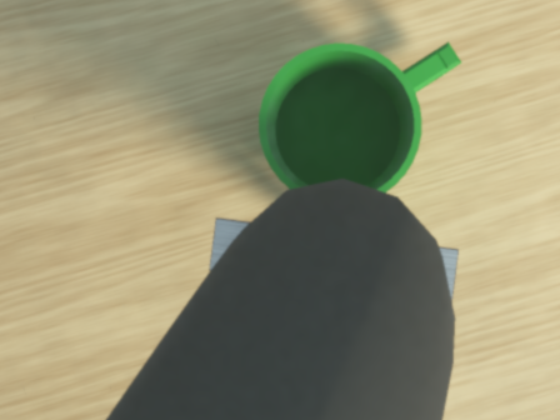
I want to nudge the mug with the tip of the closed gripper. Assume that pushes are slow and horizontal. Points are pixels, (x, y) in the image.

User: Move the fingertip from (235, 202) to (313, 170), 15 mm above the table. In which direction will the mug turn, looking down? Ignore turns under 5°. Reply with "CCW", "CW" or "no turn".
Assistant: CCW
